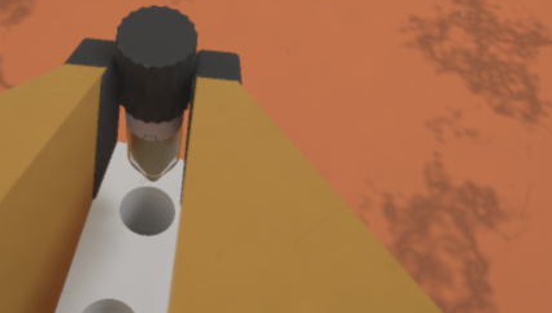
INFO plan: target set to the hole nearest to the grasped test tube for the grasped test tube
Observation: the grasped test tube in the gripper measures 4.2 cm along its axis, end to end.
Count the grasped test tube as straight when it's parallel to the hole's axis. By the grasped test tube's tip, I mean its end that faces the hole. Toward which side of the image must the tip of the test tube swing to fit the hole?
Left
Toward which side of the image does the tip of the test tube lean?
Right
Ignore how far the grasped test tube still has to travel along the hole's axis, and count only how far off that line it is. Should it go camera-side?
No.
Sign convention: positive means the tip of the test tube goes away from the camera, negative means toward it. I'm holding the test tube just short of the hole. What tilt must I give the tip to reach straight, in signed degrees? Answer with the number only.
-4
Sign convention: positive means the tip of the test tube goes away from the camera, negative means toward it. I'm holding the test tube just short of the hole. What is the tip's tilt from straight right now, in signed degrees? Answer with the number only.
4
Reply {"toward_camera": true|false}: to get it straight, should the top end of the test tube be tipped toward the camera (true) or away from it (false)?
{"toward_camera": false}
